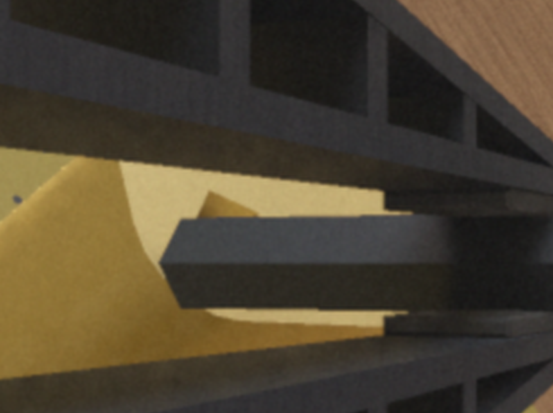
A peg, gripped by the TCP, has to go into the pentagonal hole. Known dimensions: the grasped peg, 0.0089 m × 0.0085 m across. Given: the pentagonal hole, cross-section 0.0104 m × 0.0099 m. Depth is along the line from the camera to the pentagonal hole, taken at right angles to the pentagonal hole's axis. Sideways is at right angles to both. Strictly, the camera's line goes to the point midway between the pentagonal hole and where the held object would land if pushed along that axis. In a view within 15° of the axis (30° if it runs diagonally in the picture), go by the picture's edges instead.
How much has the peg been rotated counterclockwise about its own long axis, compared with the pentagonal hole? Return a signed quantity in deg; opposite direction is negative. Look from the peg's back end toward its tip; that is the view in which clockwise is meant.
+8
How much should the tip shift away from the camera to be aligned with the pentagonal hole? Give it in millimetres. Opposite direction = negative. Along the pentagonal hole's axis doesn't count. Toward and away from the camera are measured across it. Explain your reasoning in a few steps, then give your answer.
Tip at [189, 263], pentagonal hole at [233, 233]
Gap along the axis ≈ 3.0 mm
Pushed straight in, it lands at [171, 276]
Its miss has a component of 74.1 px closer to the camera
Scale that way ≈ 6.76 px/mm
Offset = 74.1 / 6.76 = 11.0 mm
Final answer: +11.0
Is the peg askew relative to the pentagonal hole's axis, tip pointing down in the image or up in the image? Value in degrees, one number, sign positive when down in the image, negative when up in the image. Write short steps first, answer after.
Tip at [189, 263]
30 mm back along its center line: [467, 263]
If it were straight, that would be at [400, 111]
The difference has a component of 163.3 px down in the image
At about 11.36 px/mm, that's 163.3 / 11.36 = 14.4 mm
Its back end leans asin(14.4 / 30) = 29° that way, so its tip points up in the image
Final answer: -29
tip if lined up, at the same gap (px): [250, 221]
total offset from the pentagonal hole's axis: 11.0 mm
